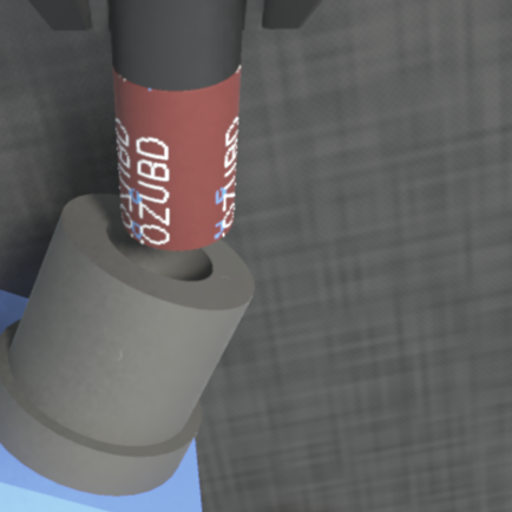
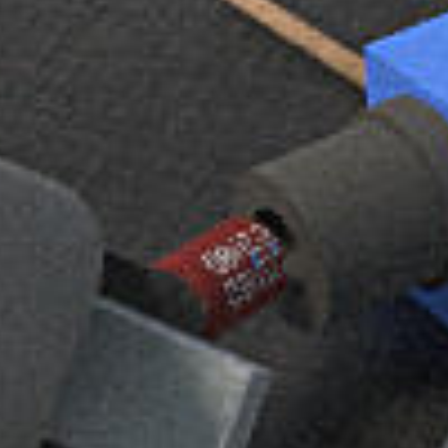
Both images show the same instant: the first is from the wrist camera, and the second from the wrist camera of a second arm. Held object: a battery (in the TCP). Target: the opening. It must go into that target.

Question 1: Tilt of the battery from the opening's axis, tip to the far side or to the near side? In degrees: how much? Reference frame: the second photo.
25.7° to the far side
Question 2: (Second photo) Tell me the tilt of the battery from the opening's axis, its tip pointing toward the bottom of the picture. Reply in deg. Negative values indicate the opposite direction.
-5.8
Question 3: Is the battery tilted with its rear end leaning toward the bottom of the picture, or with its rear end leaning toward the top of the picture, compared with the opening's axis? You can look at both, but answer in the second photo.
Down
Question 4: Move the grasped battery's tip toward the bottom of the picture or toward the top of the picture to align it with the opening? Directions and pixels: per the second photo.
Down
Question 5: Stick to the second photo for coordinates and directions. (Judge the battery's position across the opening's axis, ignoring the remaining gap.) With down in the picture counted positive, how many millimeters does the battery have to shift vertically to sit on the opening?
0.7 mm
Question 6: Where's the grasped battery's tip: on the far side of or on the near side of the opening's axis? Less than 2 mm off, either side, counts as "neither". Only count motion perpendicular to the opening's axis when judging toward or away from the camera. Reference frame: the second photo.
neither
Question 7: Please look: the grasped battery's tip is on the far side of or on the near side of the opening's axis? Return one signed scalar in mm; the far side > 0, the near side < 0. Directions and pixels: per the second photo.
-0.3
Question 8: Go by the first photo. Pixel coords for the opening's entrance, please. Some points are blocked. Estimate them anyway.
[160, 247]
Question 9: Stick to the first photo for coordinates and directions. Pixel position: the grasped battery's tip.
[177, 217]
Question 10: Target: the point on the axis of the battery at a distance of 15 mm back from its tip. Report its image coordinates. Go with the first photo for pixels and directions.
[177, 114]
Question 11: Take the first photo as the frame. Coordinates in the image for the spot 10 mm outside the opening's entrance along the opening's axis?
[190, 182]
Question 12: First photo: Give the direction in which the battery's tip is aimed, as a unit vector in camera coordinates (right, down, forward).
[0.01, 0.75, 0.66]
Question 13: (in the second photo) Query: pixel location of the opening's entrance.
[279, 252]
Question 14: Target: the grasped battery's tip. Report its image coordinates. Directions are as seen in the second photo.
[250, 260]
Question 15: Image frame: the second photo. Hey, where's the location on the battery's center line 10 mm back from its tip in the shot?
[213, 283]
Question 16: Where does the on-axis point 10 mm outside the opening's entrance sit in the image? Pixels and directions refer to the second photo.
[225, 276]
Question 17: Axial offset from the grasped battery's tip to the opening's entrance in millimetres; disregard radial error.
5.2 mm
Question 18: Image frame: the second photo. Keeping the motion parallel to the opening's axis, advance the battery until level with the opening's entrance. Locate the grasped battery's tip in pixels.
[278, 247]
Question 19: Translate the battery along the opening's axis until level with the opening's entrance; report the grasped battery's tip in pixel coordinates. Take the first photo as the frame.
[162, 251]
